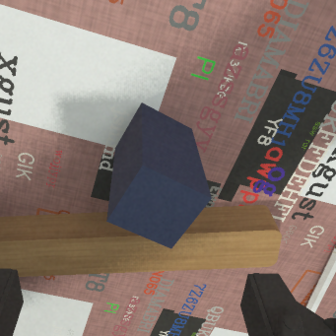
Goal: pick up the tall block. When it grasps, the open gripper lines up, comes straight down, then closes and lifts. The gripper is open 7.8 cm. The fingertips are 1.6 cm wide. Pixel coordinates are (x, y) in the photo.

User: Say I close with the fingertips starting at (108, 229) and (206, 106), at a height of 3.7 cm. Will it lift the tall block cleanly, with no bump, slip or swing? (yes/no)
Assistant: yes
